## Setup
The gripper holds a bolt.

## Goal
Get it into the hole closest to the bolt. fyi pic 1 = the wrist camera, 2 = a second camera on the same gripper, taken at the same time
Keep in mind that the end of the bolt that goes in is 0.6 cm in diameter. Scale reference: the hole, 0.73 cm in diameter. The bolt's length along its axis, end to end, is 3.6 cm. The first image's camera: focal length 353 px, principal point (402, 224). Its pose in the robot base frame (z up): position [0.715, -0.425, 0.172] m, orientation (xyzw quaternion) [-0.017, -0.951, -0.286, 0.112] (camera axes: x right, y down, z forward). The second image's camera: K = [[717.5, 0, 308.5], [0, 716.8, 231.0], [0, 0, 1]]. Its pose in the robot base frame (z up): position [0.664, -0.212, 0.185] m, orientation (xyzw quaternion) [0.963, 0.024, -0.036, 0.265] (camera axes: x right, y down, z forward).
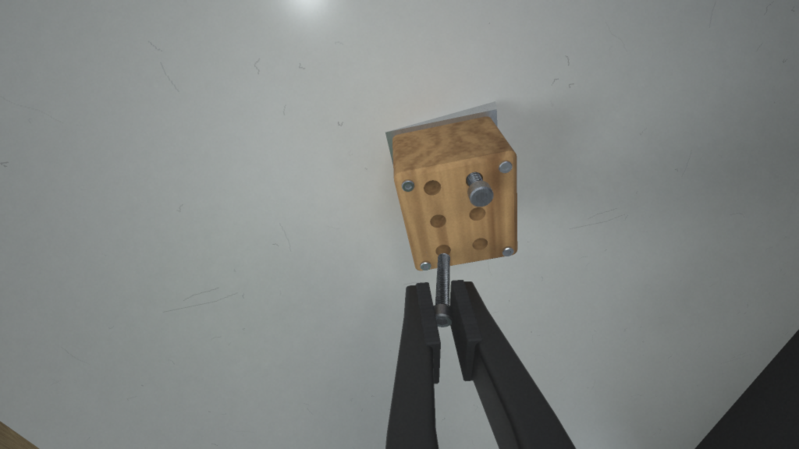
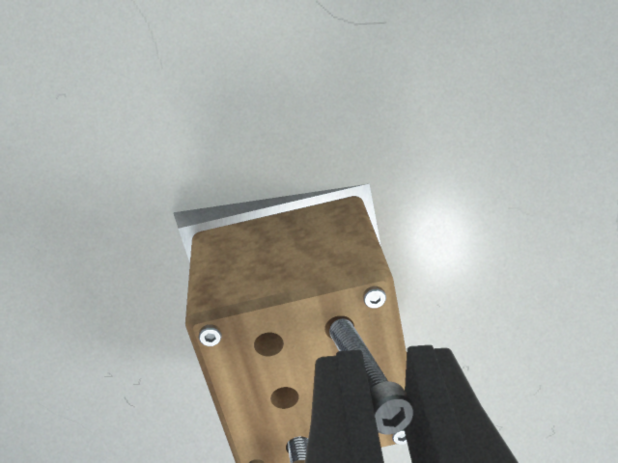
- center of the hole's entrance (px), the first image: (443, 250)
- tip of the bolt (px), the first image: (443, 257)
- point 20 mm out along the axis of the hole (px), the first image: (449, 280)
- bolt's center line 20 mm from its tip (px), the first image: (442, 290)
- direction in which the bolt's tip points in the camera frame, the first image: [0.11, -0.67, 0.74]
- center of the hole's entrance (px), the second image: (339, 328)
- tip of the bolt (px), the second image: (340, 328)
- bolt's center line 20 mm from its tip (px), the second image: (367, 373)
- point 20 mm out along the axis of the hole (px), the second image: (352, 381)
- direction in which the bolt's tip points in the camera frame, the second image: [-0.25, -0.36, 0.90]
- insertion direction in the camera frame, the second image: [-0.10, -0.48, 0.87]
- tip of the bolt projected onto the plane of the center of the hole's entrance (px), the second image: (339, 322)
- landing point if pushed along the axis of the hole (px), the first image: (443, 253)
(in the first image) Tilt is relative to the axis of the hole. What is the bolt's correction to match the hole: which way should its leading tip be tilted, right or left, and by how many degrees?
Left, 10 degrees
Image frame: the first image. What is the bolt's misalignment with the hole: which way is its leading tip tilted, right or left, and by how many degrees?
Right, 10 degrees
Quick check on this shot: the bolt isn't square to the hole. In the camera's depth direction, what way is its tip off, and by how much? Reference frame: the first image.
Toward the camera, 4°
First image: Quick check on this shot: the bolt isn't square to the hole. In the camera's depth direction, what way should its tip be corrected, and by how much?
Away from the camera, 4°
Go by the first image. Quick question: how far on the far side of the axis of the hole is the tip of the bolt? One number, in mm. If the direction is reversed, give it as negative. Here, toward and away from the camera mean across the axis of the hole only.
1.7
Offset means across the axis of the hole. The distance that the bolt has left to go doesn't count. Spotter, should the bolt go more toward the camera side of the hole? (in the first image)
Yes
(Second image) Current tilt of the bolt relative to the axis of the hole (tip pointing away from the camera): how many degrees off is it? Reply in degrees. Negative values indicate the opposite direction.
4
